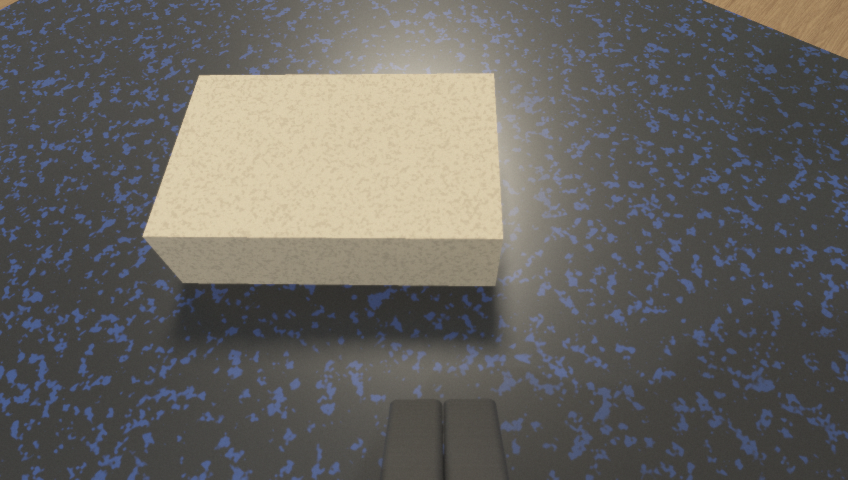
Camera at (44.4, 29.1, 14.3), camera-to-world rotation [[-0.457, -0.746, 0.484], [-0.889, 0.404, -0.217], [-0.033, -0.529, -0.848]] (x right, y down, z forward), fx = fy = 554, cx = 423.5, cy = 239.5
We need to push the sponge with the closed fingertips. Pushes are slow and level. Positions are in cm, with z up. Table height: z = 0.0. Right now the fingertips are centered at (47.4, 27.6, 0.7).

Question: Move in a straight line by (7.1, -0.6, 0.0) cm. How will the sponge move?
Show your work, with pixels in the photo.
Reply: The push goes from (443, 422) to (348, 200).
In the photo, it goes mostly up.
The center of mass is at (341, 176). Projected to the push's height, it's at (344, 189).
The push's line passes through the center of mass.
Pushing up, through the center of mass, slides it with almost no turn.
Answer: It slides along with almost no turn.

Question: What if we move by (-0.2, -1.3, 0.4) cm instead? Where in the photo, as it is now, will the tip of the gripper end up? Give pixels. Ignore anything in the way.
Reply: (496, 401)

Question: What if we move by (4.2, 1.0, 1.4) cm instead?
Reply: (326, 274)

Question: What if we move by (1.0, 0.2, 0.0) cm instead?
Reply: (415, 391)
